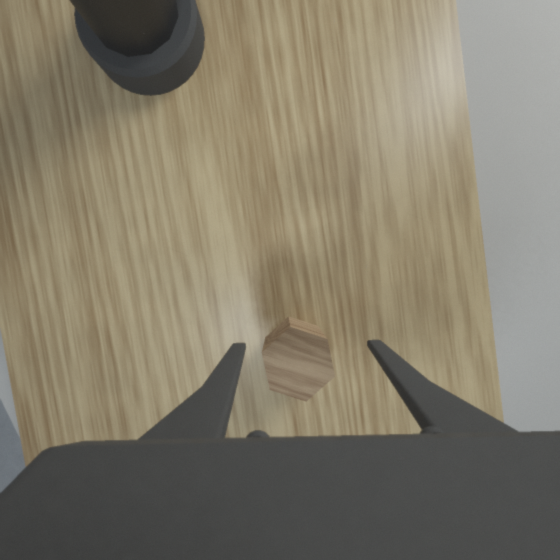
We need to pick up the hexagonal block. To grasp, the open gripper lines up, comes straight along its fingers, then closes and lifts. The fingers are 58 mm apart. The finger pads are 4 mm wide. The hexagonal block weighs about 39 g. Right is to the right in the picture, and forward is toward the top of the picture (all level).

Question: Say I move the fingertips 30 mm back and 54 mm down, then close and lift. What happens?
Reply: It's held firmly, and lifts cleanly.

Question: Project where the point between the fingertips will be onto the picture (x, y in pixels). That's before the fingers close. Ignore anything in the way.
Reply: (296, 361)

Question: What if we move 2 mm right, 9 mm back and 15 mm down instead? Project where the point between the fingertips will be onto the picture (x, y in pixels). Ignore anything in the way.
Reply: (306, 351)

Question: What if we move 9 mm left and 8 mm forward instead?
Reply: (288, 327)
